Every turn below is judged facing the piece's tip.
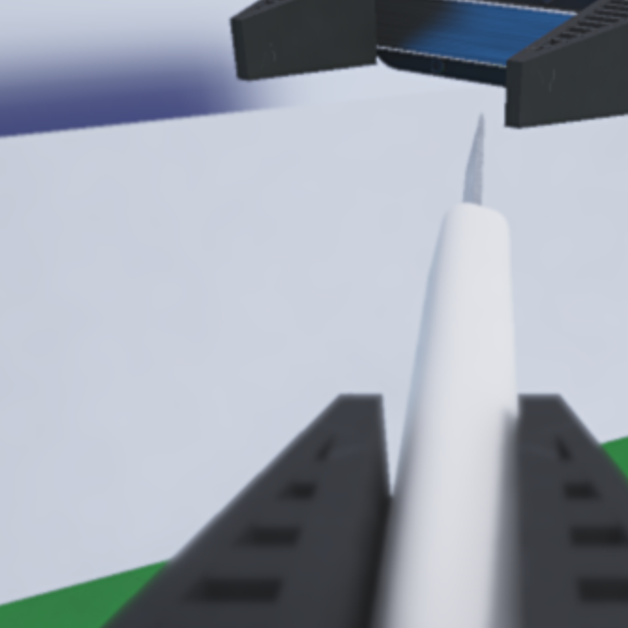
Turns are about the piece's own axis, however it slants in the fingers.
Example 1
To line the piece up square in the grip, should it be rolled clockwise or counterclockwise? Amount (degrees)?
clockwise, 16°
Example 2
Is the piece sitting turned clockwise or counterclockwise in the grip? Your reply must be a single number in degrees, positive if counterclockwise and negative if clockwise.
16
